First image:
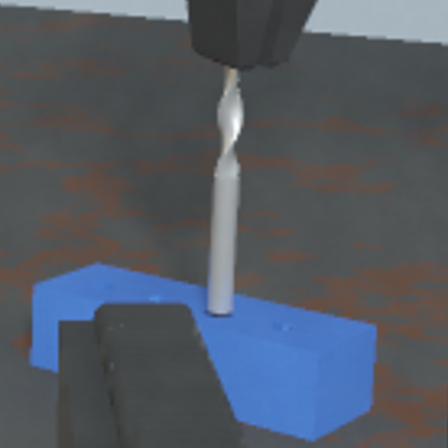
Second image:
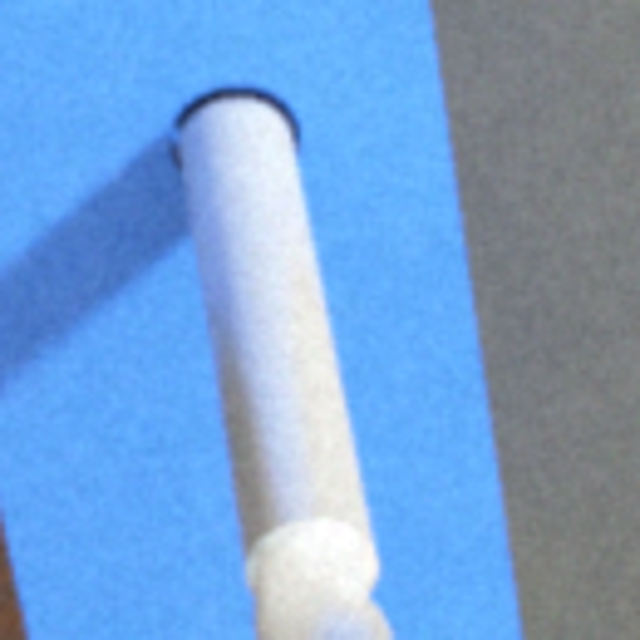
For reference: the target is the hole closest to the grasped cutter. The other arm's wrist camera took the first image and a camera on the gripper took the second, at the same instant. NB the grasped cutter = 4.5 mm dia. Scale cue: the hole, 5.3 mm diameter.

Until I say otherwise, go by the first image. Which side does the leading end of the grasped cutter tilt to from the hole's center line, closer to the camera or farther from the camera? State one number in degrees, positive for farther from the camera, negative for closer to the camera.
0.0
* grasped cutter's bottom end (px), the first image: (219, 312)
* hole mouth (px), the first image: (218, 312)
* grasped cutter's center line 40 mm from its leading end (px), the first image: (231, 88)
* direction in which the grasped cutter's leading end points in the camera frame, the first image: [-0.02, 0.97, 0.23]
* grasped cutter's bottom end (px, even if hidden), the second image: (233, 139)
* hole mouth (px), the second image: (234, 139)
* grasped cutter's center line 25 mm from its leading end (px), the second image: (312, 579)
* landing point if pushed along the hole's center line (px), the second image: (233, 136)
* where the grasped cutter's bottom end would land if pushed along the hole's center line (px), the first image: (219, 313)
